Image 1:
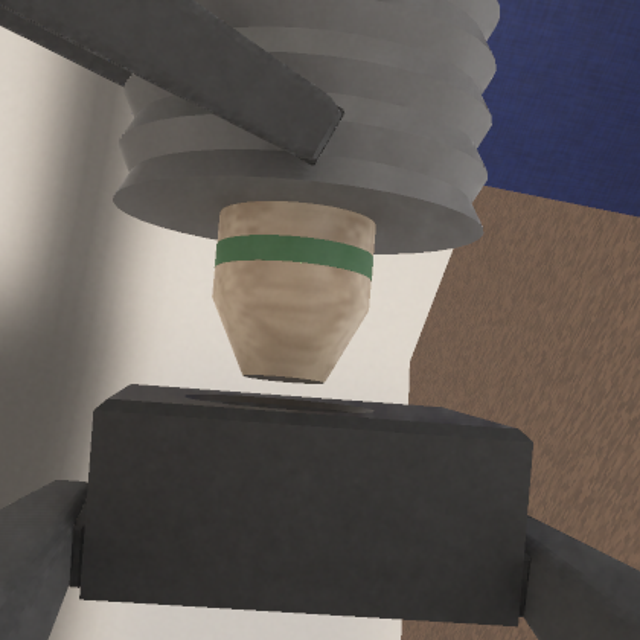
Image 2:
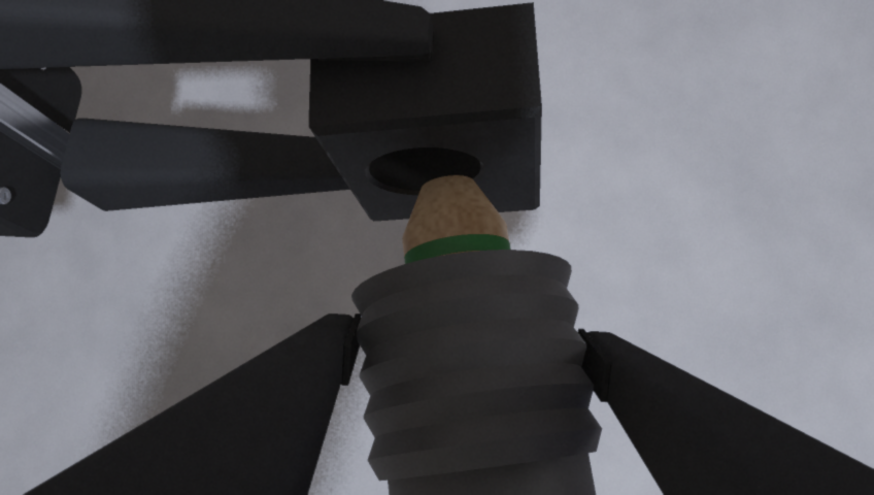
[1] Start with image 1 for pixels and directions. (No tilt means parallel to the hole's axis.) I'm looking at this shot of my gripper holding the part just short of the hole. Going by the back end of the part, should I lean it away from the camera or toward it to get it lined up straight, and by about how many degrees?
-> Toward the camera, 6°

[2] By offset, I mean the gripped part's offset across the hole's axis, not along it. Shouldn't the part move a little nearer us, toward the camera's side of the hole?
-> Yes

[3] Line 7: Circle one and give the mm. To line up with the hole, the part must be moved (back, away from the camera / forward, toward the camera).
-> Forward, toward the camera, 5.3 mm
